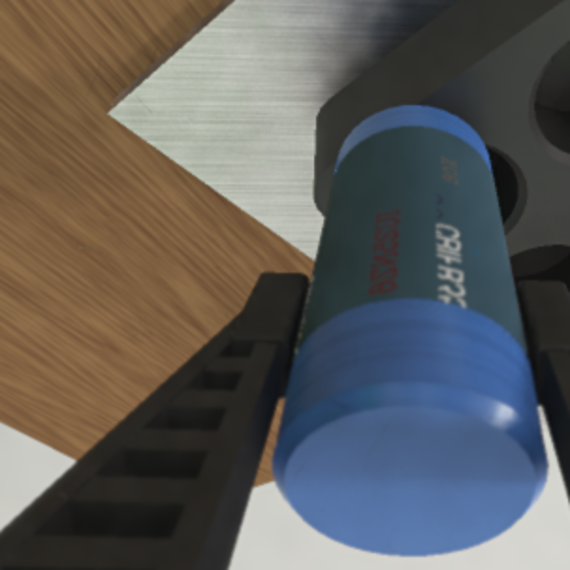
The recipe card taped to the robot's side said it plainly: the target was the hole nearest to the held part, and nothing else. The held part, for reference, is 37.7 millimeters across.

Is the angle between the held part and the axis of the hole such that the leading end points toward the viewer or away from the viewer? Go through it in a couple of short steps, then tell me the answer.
If it were straight, the held part would be seen about 40° from end-on
It's seen about 31° from end-on
Its rear end leans 40 - 31 = 9° toward the viewer, so its leading end points away from the viewer
=> Away
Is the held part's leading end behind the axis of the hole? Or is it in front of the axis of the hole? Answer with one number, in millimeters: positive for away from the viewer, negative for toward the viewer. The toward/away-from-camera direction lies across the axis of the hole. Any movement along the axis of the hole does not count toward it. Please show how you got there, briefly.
Leading end at [413, 171], hole at [447, 205]
Gap along the axis ≈ 3.1 mm
Pushed straight in, it lands at [412, 163]
Its miss has a component of 47.0 px toward the viewer
Scale that way ≈ 2.91 px/mm
Offset = 47.0 / 2.91 = 16.2 mm
=> -16.2
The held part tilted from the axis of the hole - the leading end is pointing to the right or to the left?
Right
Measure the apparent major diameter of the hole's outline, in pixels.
148
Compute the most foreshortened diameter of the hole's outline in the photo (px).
107
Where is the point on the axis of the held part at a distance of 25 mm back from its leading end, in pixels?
[412, 232]
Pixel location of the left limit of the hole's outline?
[375, 218]
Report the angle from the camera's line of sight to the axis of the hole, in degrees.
43
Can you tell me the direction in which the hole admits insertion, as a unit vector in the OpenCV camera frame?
[-0.09, -0.64, 0.76]
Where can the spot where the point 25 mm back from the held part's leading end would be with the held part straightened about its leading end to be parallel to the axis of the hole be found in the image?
[424, 244]
